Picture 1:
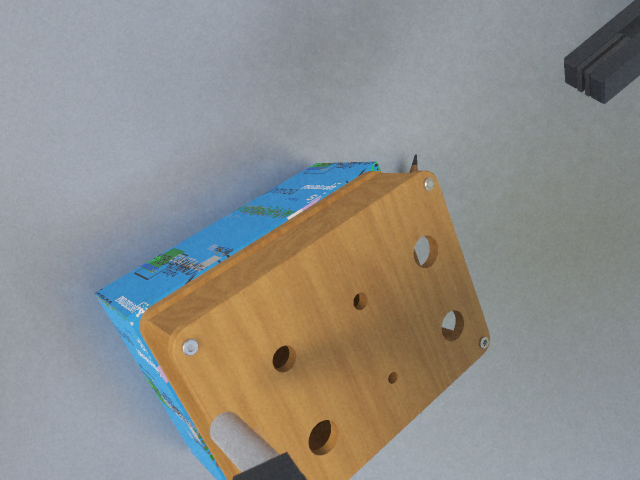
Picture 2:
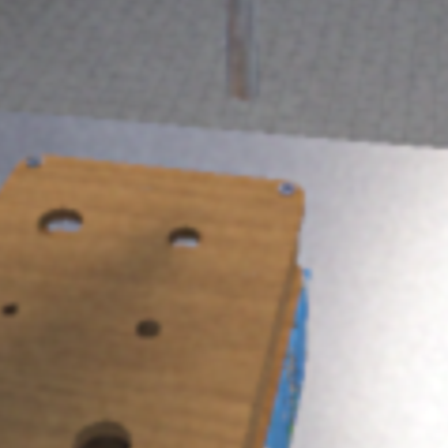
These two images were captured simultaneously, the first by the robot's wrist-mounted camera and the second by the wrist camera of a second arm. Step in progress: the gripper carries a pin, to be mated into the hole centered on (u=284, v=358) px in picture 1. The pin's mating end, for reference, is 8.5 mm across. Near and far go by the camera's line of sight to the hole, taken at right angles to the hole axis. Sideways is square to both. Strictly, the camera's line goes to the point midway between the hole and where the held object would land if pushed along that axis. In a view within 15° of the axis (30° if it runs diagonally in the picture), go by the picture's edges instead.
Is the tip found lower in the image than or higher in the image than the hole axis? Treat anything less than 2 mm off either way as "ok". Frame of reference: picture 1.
Lower
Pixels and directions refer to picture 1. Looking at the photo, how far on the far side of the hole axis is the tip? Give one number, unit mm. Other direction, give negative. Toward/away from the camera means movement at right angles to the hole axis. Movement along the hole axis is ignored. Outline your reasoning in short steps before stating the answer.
Picture 1: tip at (224, 426), hole at (284, 358)
Picture 2: tip at (243, 93), hole at (184, 237)
Let g be the gap along the axis, d the offset away from picture 1's camera, and s the offset downward in picture 1
s ≈ 24.6 mm
In picture 1 it looks -5.6 mm out along the axis: 0.56 g + 0.82 d - 0.09 s = -5.6
In picture 2 it looks 36.6 mm out along the axis: 0.77 g - 0.08 d + 0.63 s = 36.6
Solving: g = 25.2 mm, d = -21.3 mm
Final answer: -21.3
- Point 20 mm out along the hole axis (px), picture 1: (318, 376)
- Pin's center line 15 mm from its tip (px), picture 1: (250, 452)
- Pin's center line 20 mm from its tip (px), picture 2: (241, 22)
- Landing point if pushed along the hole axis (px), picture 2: (244, 171)
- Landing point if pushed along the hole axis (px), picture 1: (189, 395)
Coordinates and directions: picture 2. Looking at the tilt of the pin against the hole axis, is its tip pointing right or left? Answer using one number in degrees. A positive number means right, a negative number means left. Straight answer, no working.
+1
